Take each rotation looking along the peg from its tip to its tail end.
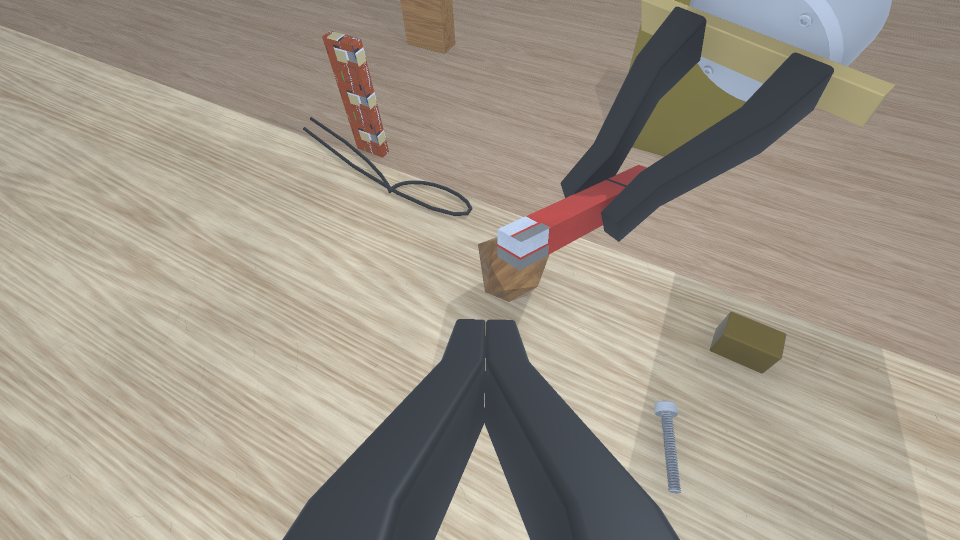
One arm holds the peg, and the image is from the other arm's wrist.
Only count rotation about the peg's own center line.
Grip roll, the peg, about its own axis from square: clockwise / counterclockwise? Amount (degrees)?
Counterclockwise, 13°
